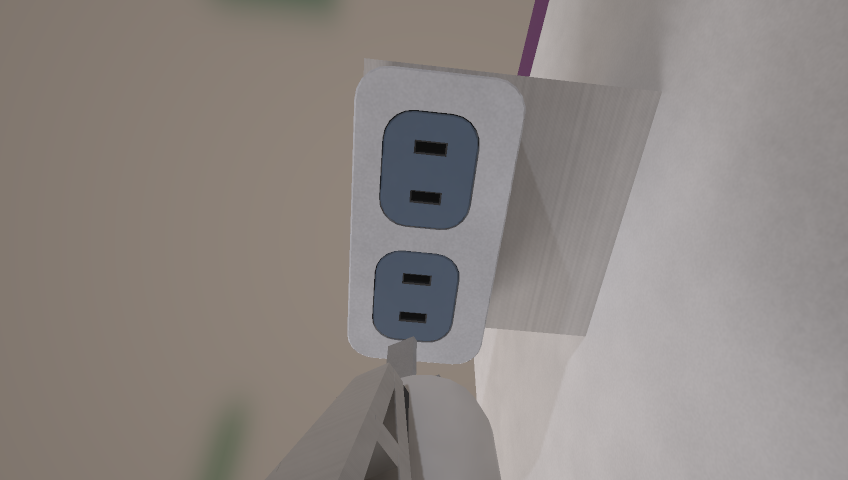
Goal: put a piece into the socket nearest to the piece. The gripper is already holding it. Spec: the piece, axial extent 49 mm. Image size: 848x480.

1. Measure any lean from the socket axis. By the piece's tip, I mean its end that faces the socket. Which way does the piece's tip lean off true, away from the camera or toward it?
Toward
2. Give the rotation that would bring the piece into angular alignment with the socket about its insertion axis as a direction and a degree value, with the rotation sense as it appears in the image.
clockwise 32 deg
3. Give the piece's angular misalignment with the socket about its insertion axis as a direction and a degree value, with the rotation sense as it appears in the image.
anticlockwise 32 deg
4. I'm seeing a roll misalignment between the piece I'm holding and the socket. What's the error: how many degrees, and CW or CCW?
32° CCW
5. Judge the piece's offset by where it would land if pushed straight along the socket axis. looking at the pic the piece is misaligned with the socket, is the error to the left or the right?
to the right
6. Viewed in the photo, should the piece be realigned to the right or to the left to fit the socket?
Left
